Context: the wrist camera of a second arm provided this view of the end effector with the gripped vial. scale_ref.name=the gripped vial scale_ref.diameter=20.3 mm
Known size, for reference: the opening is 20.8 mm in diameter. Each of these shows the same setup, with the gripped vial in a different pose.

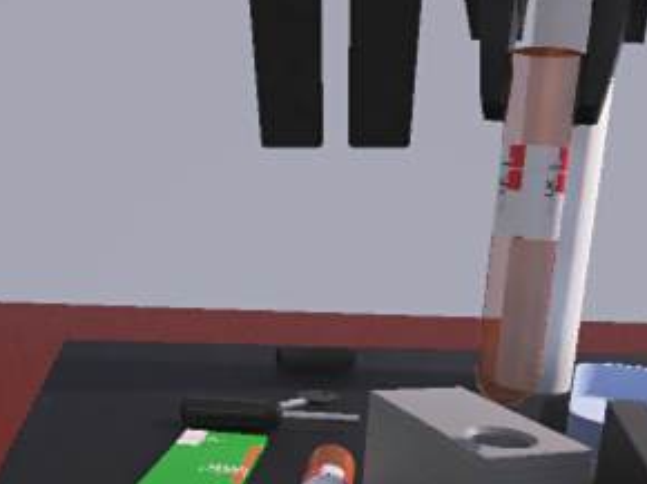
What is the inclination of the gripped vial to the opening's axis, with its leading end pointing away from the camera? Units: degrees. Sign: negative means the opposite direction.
0

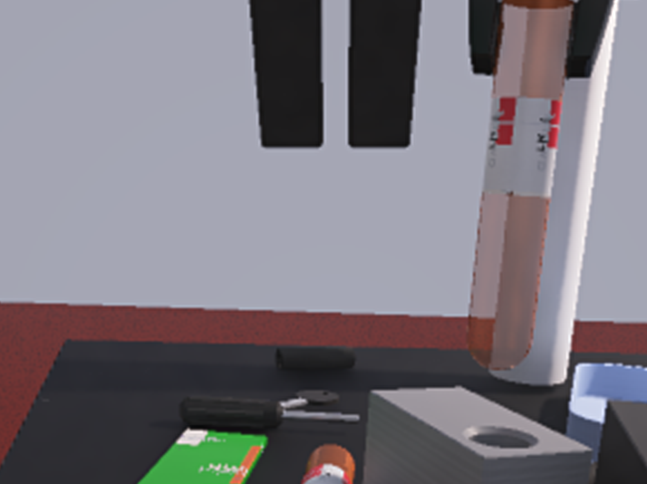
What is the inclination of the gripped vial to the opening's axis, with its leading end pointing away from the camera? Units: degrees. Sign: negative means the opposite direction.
0

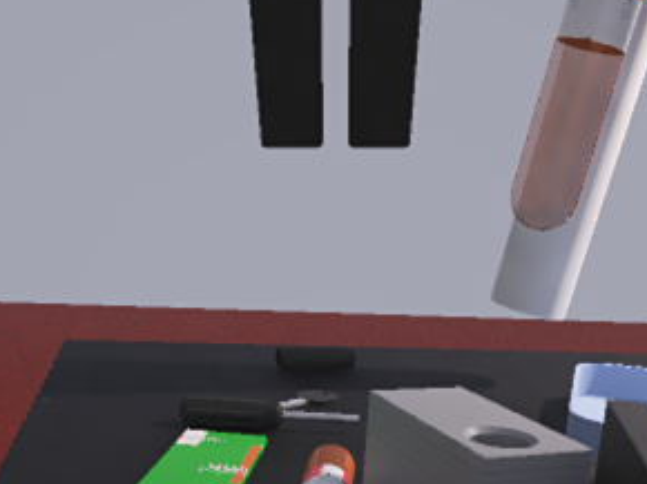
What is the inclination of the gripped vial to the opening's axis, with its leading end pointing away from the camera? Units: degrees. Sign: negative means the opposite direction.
1

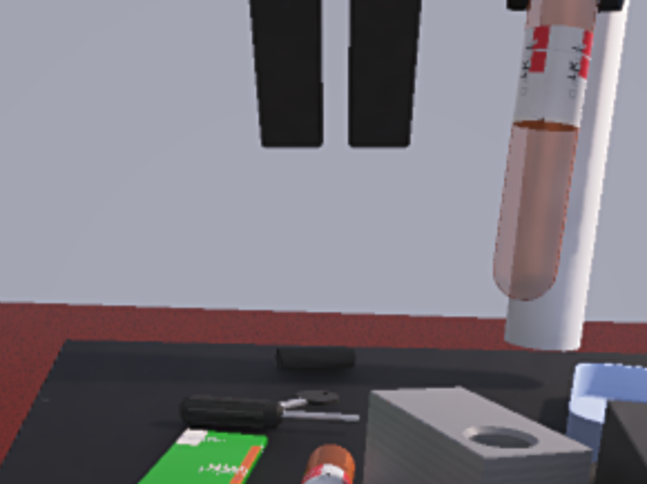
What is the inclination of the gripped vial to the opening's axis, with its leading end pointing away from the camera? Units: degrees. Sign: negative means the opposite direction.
-4
